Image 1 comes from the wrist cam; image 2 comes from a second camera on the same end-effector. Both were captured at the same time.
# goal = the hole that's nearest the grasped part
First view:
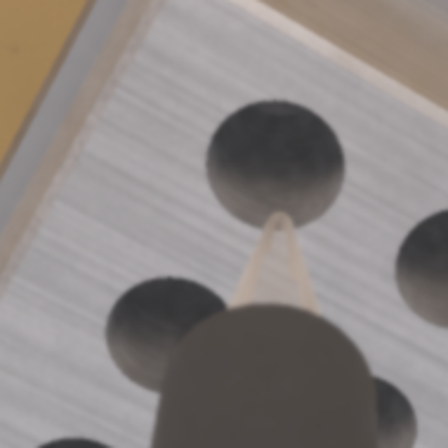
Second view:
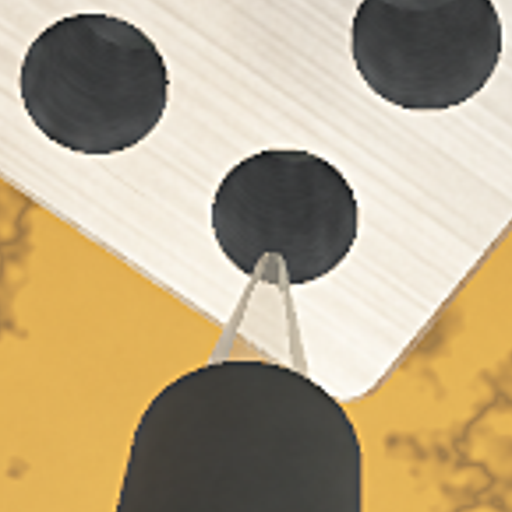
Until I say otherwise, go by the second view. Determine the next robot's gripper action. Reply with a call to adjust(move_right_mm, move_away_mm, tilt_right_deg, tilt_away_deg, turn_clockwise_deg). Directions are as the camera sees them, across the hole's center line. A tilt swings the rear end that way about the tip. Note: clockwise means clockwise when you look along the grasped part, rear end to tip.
adjust(0.7, 0.7, 0, -1, 0)
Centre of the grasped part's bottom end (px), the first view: (279, 223)
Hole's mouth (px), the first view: (275, 166)
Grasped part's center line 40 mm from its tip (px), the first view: (267, 421)
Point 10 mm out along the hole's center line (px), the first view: (273, 204)
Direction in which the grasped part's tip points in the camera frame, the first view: [-0.07, -0.50, 0.86]
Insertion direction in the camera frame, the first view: [-0.07, -0.51, 0.86]
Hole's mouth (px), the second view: (284, 217)
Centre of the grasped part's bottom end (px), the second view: (271, 263)
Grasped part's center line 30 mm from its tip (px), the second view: (251, 423)
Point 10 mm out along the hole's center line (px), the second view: (280, 257)
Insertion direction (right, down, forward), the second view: [0.04, -0.25, 0.97]
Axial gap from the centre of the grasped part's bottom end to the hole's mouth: 13.2 mm
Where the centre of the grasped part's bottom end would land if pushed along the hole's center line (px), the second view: (278, 210)
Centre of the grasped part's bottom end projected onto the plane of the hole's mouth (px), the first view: (282, 172)
